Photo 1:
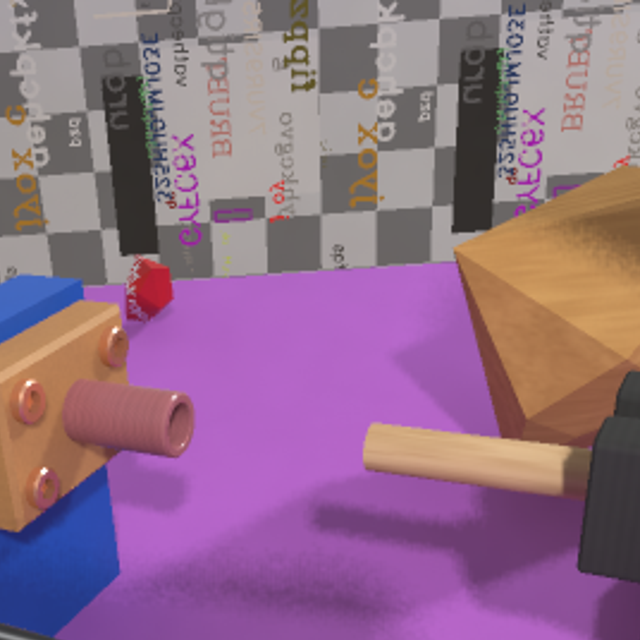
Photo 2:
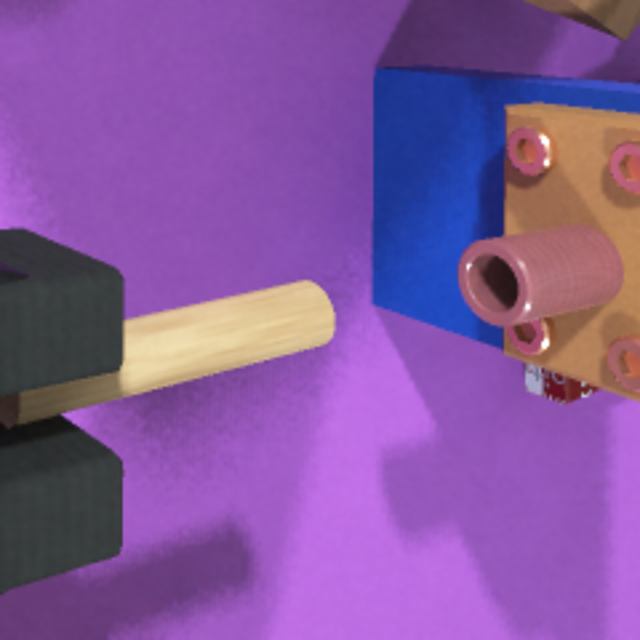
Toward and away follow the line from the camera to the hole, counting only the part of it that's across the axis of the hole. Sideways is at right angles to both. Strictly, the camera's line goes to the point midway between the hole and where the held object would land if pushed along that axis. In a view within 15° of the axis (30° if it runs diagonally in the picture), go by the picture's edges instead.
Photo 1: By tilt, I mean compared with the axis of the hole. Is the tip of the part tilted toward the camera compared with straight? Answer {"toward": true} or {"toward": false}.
{"toward": true}
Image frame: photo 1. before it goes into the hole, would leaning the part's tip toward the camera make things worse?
yes
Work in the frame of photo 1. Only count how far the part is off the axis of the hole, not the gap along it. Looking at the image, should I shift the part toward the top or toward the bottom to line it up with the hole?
Shift it toward the bottom of the image.
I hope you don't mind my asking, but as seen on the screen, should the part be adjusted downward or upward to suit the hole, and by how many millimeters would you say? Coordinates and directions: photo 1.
Downward, 1.0 mm
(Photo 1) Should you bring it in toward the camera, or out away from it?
Out away from it
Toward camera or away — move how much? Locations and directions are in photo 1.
2.3 mm away from the camera.
